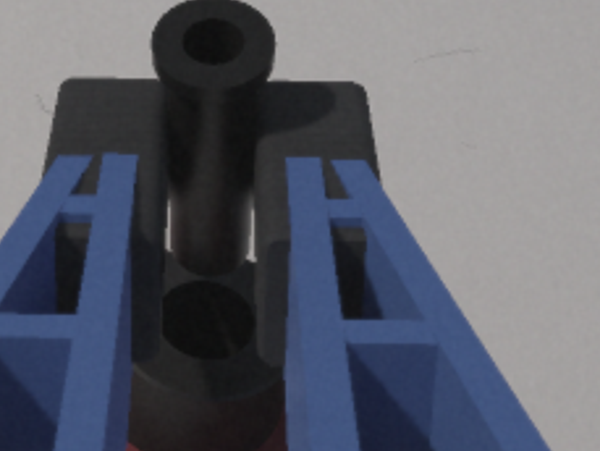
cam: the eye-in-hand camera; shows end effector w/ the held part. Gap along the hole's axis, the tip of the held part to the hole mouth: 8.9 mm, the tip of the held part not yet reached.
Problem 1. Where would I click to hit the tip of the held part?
[210, 243]

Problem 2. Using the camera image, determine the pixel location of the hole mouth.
[206, 319]

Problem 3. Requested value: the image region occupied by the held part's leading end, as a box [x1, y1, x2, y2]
[170, 211, 250, 276]

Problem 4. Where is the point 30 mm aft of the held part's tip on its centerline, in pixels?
[213, 48]

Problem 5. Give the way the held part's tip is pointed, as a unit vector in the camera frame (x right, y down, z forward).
[0.00, 0.62, 0.78]

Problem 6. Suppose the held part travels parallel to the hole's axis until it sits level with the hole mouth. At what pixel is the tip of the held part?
[199, 296]

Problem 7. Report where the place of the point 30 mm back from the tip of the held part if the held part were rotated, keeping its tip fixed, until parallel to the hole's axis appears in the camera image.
[252, 32]

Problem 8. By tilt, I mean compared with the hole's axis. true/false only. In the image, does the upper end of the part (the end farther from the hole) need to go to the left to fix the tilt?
false

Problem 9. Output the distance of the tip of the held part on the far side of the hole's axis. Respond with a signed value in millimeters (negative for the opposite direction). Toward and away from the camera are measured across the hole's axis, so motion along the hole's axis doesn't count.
+3

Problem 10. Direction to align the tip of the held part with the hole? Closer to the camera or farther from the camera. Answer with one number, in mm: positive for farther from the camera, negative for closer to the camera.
-3

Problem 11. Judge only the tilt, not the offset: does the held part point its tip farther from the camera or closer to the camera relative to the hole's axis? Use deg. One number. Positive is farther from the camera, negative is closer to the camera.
+5

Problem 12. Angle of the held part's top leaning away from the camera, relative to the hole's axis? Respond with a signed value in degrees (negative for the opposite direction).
-5
